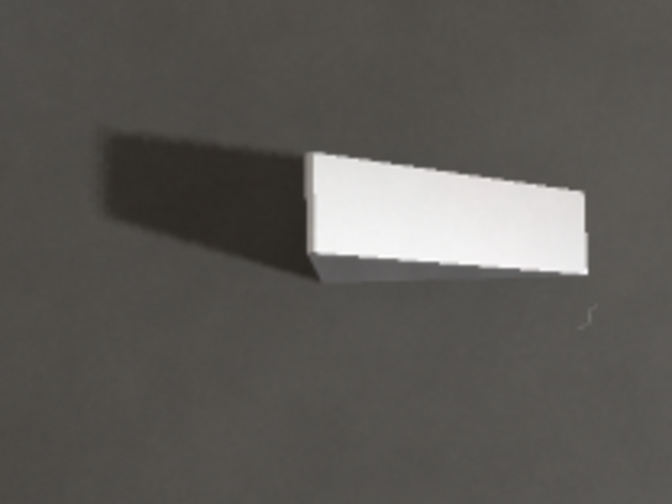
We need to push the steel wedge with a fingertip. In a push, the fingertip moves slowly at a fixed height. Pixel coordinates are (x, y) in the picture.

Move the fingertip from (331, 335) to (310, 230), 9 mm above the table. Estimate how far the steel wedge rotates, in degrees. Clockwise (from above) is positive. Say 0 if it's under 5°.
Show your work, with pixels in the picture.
In the picture, it goes mostly up.
The center of mass is at (416, 227). Projected to the push's height, it's at (415, 233).
The push's line passes left of the center of mass.
Pushing up, left of the center of mass, turns it clockwise.
Answer: 27
